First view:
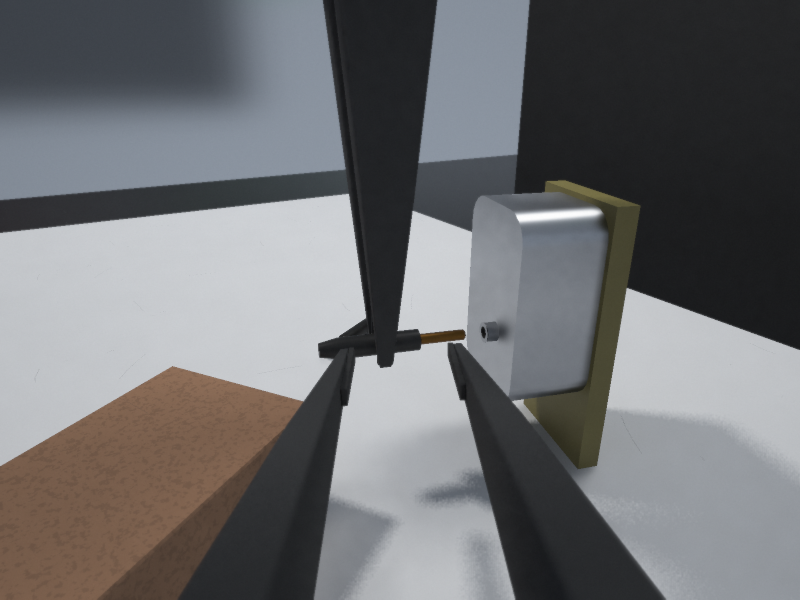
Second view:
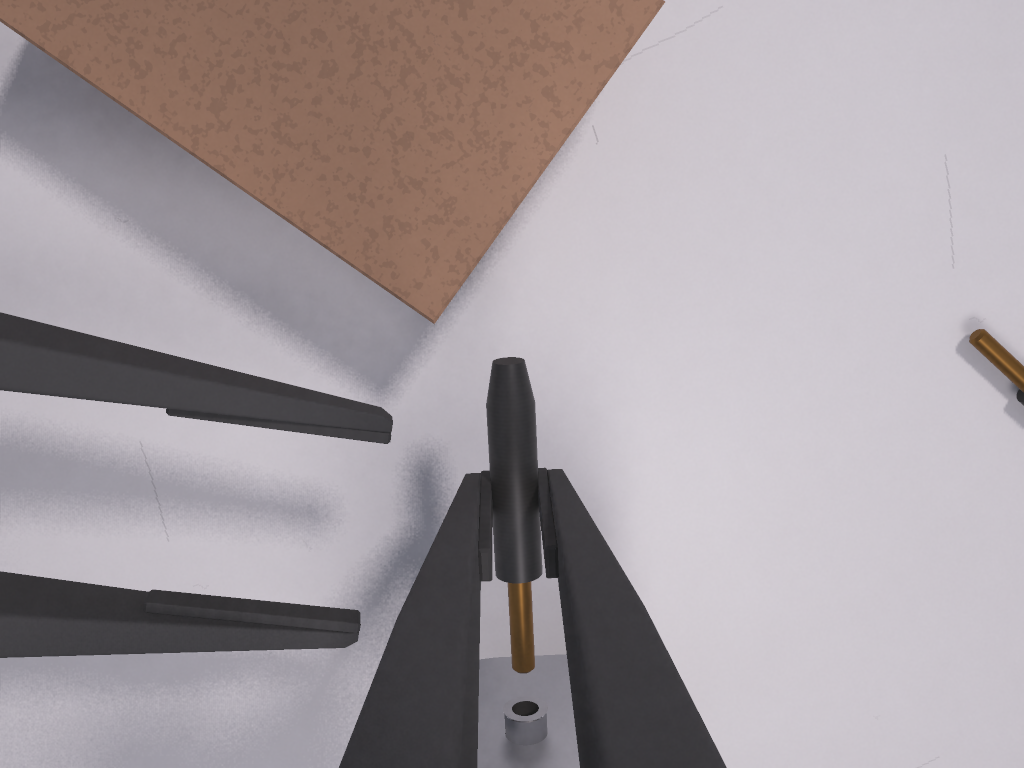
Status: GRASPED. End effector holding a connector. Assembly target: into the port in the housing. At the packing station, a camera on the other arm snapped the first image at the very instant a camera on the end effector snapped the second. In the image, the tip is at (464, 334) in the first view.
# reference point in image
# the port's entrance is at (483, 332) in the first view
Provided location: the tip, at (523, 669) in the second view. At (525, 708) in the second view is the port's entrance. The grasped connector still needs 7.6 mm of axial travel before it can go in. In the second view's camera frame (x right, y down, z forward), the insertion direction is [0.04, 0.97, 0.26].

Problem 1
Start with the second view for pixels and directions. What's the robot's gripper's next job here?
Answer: It's lined up and straight, so guide it straight in.

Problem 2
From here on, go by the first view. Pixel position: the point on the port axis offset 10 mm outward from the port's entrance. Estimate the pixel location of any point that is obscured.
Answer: (458, 335)

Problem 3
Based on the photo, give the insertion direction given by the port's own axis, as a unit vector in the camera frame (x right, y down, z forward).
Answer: [0.97, -0.09, 0.22]

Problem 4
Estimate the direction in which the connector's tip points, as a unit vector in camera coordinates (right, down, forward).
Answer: [0.97, -0.09, 0.23]

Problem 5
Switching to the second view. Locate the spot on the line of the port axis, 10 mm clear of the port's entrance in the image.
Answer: (523, 656)

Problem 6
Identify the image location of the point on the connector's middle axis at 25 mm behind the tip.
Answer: (517, 534)

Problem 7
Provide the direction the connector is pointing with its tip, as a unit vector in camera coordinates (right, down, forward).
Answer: [0.05, 0.97, 0.26]

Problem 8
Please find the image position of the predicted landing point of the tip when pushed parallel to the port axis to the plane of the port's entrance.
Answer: (525, 708)

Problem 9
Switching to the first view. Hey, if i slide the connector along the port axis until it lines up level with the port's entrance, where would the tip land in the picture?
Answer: (483, 332)
